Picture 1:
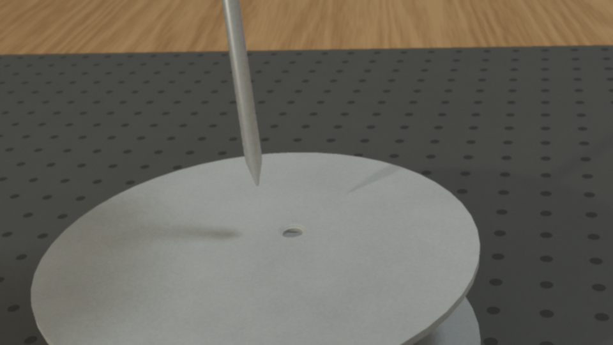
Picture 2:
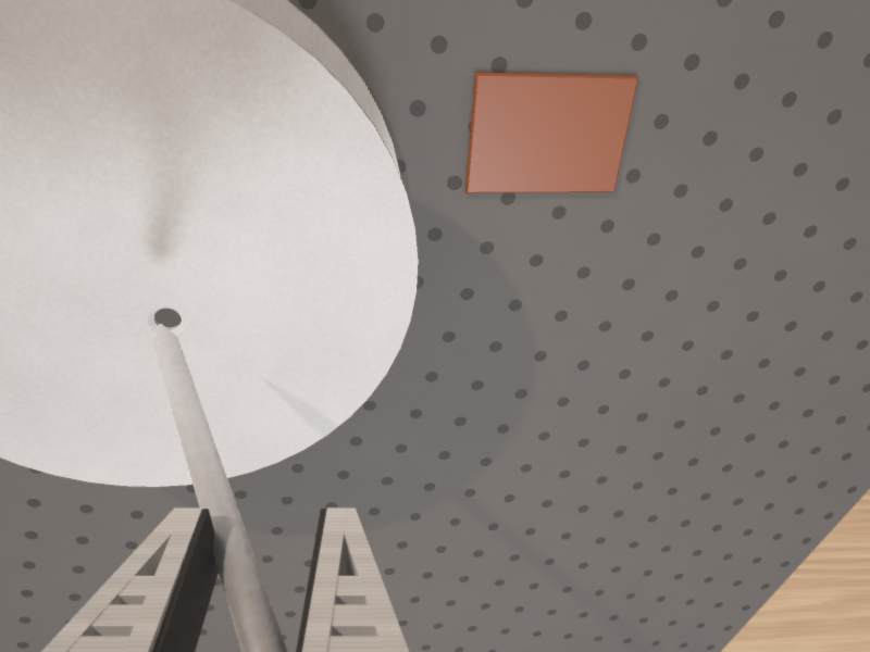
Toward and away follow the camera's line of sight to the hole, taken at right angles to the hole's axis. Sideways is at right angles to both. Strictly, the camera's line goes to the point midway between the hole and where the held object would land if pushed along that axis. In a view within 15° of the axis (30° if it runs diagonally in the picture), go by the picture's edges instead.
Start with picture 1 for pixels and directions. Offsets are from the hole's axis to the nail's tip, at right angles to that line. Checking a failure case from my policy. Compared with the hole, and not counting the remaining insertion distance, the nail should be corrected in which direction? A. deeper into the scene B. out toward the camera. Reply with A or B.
B

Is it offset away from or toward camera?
Away

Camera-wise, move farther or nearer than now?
Nearer

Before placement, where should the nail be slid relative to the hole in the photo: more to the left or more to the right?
It should be slid more to the right.

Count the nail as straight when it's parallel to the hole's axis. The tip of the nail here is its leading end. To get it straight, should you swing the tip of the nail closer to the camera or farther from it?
farther
